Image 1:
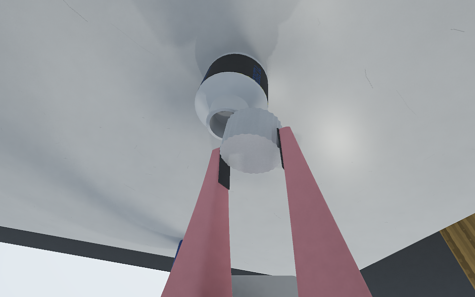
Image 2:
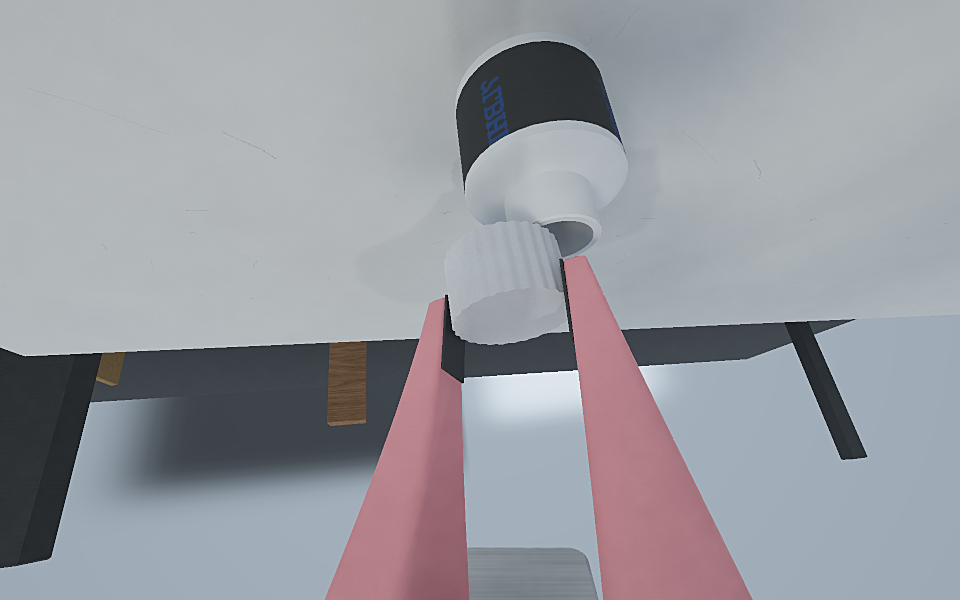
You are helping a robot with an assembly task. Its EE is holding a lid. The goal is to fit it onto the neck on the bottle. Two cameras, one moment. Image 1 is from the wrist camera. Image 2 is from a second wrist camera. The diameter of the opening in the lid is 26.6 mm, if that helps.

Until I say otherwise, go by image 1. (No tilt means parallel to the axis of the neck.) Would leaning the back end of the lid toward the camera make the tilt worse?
No
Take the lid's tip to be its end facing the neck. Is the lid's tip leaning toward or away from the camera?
It's leaning toward the camera.
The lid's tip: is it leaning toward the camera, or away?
toward
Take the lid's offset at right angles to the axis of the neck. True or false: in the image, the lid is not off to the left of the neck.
True
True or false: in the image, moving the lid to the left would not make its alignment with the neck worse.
True
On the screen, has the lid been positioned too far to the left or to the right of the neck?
It has been positioned too far to the right.
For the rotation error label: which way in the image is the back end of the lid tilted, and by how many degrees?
Left, 2°
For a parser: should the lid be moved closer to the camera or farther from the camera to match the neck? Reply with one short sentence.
It should be moved farther from the camera.
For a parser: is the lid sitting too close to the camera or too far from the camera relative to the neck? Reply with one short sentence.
It is too close to the camera.
